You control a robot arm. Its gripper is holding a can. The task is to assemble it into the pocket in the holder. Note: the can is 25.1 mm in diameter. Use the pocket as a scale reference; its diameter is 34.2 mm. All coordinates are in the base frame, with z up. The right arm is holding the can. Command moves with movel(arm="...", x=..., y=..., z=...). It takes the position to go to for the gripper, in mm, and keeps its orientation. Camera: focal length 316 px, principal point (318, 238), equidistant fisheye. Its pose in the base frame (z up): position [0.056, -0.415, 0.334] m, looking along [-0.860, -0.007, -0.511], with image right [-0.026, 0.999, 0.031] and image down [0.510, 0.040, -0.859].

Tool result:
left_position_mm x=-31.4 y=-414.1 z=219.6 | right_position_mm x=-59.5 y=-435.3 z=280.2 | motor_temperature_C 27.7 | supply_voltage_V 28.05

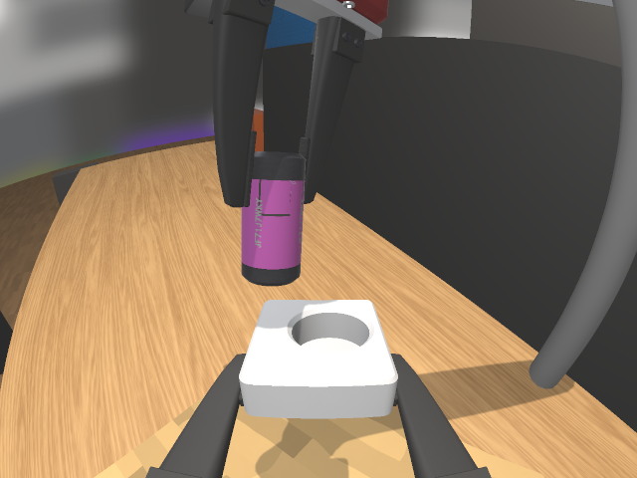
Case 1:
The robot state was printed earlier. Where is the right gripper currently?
x=-59.5 y=-435.3 z=280.2
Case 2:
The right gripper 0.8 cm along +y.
movel(arm="right", x=-59.5, y=-427.3, z=280.2)
